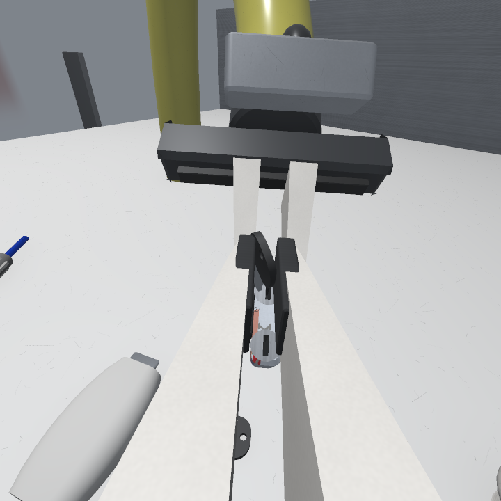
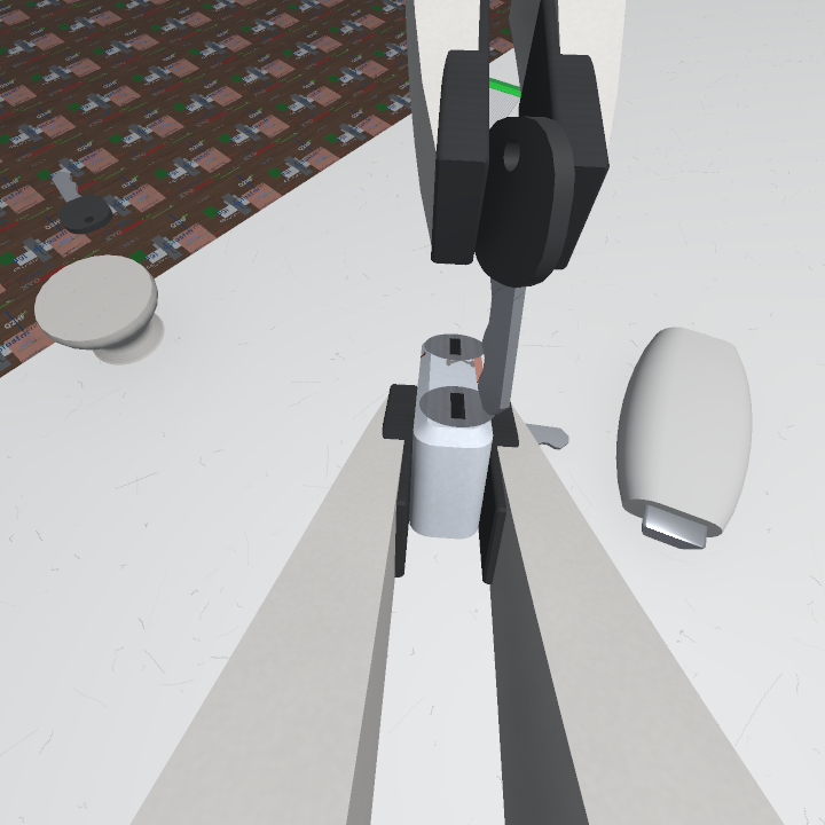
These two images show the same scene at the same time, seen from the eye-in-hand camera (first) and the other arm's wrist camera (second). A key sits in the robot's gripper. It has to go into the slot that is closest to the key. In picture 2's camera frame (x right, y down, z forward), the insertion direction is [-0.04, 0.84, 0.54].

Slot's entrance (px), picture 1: (268, 290)
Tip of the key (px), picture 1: (256, 285)
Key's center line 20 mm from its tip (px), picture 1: (259, 272)
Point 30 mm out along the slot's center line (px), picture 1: (274, 269)
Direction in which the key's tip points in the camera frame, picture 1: [-0.05, 0.40, 0.92]
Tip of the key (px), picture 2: (490, 411)
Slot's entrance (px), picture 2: (457, 405)
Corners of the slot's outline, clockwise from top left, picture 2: (450, 392), (463, 393), (465, 419), (450, 418)
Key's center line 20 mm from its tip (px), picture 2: (503, 303)
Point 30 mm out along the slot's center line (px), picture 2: (475, 237)
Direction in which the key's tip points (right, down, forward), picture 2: [-0.01, 0.85, 0.52]
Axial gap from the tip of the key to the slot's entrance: 0.7 mm
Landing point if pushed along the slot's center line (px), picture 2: (490, 414)
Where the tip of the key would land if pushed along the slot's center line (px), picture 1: (256, 285)
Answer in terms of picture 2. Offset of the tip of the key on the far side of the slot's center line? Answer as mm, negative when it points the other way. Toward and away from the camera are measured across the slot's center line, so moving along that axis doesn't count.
-1.7
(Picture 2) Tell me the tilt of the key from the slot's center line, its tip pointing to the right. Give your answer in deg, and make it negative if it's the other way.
+1.8
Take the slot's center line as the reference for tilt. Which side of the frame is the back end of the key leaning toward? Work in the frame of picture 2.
Left
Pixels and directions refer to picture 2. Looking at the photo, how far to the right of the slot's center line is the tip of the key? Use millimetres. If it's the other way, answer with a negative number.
+6.2
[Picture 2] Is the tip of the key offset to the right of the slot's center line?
Yes
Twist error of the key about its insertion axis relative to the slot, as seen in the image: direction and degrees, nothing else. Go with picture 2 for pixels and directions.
counterclockwise 23.9°
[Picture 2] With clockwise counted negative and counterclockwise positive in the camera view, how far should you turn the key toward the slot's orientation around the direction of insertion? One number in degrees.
-23.9°
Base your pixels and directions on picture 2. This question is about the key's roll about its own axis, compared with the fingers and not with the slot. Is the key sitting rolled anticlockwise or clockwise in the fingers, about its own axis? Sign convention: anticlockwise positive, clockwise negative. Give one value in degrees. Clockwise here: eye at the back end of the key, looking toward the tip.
+23.9
